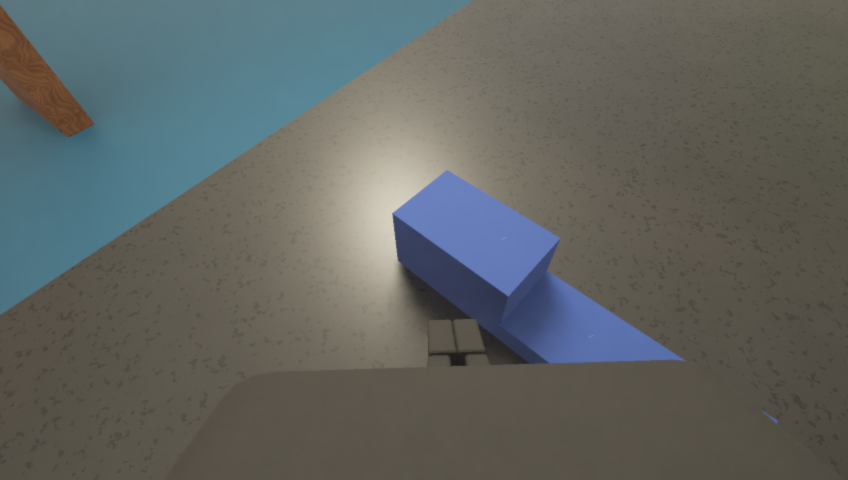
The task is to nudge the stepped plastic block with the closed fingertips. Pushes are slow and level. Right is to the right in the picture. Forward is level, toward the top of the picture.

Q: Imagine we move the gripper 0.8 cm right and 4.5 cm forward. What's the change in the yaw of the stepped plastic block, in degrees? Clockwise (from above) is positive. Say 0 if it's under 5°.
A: 15

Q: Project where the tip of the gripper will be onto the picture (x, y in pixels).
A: (466, 240)

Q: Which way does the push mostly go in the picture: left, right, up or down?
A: up

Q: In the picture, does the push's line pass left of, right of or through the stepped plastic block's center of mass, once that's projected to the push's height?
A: Left of it

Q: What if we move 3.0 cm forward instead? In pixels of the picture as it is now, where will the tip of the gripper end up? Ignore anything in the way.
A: (449, 270)

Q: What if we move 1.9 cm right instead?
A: (504, 337)

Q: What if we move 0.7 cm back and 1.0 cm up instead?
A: (454, 344)
